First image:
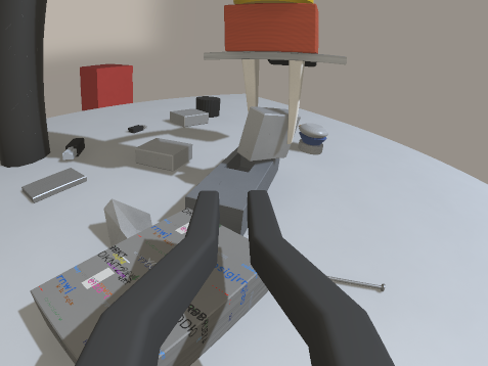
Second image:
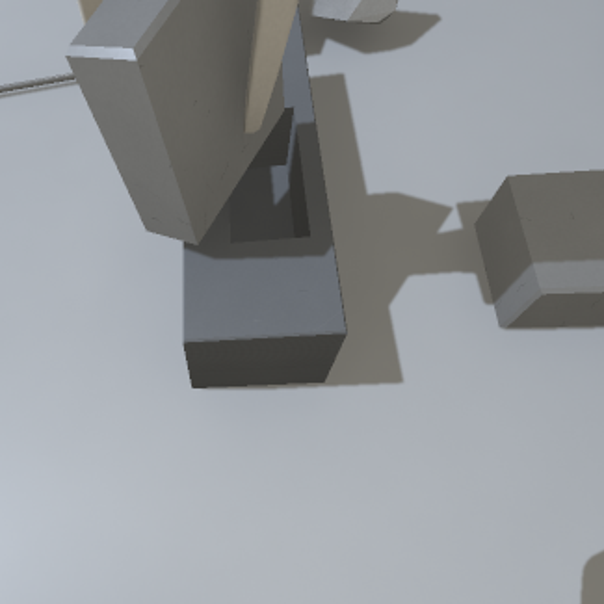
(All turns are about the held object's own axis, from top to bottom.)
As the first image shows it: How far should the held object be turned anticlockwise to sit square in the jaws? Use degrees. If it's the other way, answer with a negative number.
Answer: 32
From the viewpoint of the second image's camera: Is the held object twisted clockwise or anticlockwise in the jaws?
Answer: clockwise
